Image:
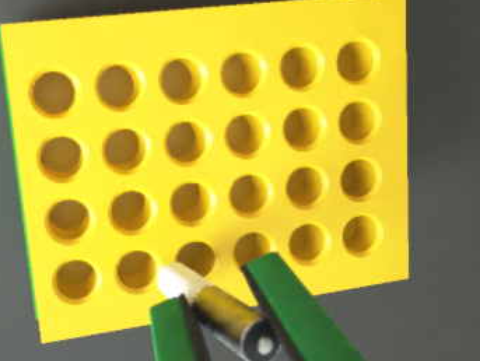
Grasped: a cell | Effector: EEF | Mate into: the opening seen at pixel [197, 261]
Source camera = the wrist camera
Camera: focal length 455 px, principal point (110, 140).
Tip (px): (173, 278)
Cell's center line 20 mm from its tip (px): (206, 302)
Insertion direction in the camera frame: [-0.15, -0.12, 0.98]
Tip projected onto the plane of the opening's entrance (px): (172, 277)
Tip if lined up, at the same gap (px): (198, 263)
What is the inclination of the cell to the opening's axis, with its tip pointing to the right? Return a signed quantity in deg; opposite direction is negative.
-9
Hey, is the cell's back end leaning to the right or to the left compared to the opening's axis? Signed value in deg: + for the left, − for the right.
-9
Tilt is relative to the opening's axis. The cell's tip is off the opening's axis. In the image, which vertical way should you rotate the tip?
Up
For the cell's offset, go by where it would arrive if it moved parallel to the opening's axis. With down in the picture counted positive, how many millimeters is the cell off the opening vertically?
4.5 mm
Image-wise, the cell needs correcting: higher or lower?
Higher
